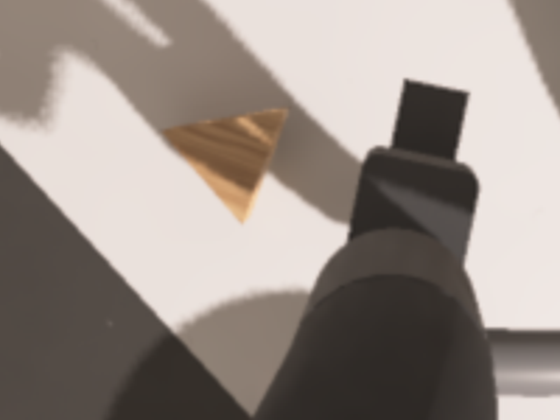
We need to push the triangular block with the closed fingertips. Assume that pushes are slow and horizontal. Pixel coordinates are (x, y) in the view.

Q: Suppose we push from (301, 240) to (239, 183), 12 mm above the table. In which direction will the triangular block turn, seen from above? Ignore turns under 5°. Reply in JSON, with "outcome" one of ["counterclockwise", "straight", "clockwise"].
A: {"outcome": "clockwise"}
